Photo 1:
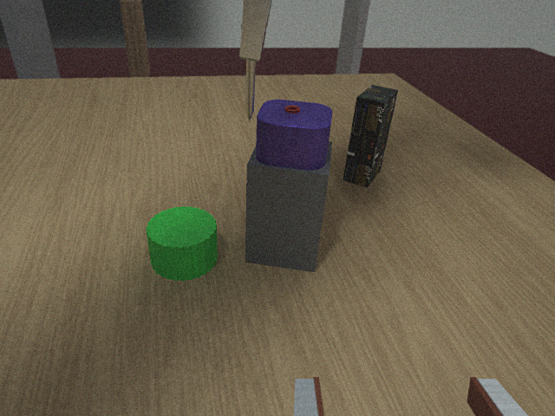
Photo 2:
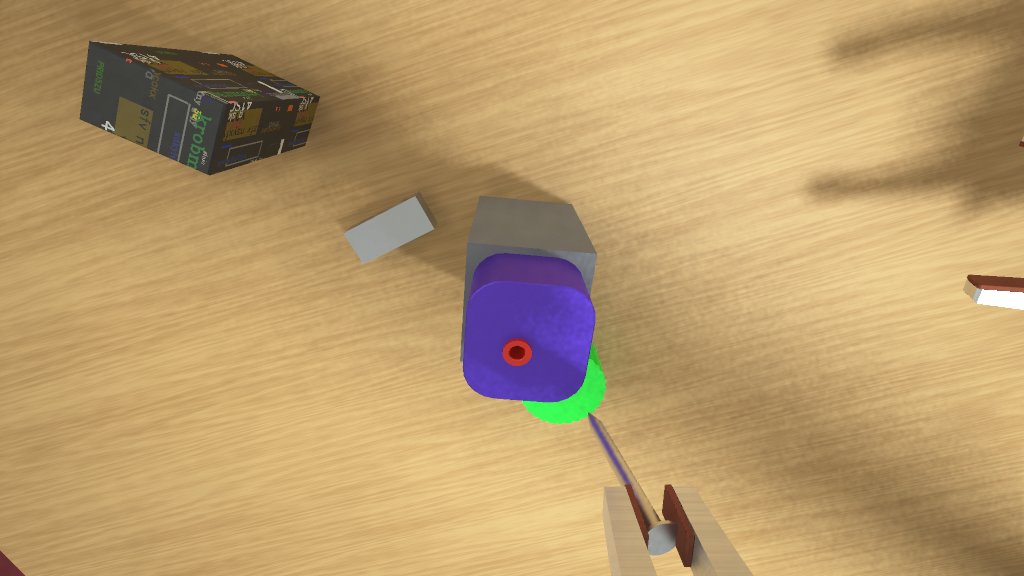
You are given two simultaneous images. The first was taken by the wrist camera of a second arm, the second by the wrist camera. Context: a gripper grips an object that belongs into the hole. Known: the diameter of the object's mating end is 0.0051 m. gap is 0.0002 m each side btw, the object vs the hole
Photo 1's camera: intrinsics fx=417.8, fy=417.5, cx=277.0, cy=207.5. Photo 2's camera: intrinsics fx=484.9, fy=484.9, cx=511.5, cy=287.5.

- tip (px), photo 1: (249, 120)
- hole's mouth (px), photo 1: (292, 108)
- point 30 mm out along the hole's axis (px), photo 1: (296, 61)
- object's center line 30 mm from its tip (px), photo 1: (250, 74)
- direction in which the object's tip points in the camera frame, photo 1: [-0.07, 0.70, 0.71]
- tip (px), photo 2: (588, 413)
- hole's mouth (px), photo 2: (517, 353)
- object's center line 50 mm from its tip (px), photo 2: (650, 520)
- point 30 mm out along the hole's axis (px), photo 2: (518, 406)
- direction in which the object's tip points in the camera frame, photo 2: [-0.20, -0.36, 0.91]
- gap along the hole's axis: 0.2 mm
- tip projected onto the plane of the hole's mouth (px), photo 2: (588, 412)
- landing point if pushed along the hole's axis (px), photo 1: (249, 120)
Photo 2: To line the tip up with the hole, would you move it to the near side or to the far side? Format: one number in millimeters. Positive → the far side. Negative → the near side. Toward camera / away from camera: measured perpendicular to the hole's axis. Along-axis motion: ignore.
-29.1
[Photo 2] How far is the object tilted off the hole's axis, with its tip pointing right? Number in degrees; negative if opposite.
-11
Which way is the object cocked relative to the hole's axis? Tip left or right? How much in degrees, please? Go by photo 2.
left, 11°
